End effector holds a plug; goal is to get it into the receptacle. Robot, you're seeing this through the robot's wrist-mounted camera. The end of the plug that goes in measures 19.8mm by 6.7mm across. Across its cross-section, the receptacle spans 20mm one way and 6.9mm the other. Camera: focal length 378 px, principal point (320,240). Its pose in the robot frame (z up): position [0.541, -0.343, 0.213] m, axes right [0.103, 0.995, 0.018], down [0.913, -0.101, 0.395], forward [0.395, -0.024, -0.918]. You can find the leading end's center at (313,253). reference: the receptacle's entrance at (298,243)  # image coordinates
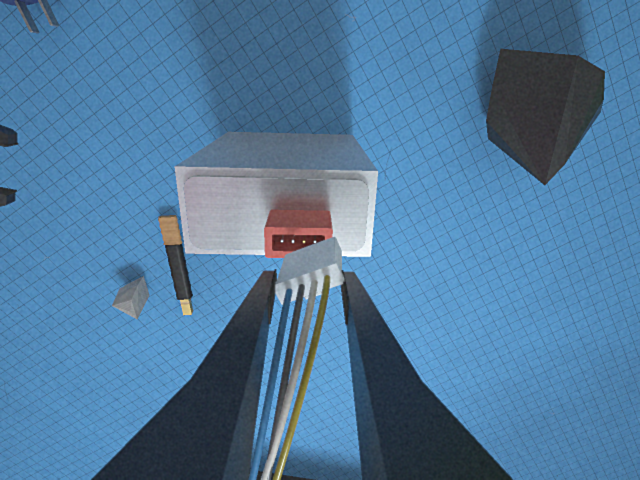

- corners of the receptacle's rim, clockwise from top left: (271,234), (325,235), (324,251), (272,251)
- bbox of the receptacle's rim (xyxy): [271, 234, 325, 251]
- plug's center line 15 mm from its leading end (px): (309,273)
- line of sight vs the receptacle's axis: 24 deg
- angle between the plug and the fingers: 4 deg
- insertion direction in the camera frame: [-0.02, -0.40, 0.92]
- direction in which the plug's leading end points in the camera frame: [0.05, -0.40, 0.92]
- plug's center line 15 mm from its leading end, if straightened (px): (313,273)
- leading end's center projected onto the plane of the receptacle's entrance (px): (313,242)
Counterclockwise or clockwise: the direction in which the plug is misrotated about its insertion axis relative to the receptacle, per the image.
counterclockwise
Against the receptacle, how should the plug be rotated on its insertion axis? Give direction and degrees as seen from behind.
Clockwise 25°
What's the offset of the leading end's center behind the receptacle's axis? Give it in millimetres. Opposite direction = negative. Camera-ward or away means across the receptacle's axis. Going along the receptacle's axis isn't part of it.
-1
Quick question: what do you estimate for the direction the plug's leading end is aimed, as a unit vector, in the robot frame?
[0.00, 0.07, -1.00]
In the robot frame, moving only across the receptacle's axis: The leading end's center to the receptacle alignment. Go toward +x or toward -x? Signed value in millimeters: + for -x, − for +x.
0
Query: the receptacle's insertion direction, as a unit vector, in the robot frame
[0.00, 0.00, -1.00]
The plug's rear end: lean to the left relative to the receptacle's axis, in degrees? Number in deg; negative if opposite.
+4
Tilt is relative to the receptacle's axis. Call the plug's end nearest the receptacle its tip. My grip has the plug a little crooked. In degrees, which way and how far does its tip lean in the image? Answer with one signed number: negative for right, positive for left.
-4°
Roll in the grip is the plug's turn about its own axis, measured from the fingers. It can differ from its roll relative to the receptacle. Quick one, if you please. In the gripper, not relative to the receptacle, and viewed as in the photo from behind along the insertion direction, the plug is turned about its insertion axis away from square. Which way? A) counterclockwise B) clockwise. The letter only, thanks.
A
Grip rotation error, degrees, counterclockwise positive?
+25°
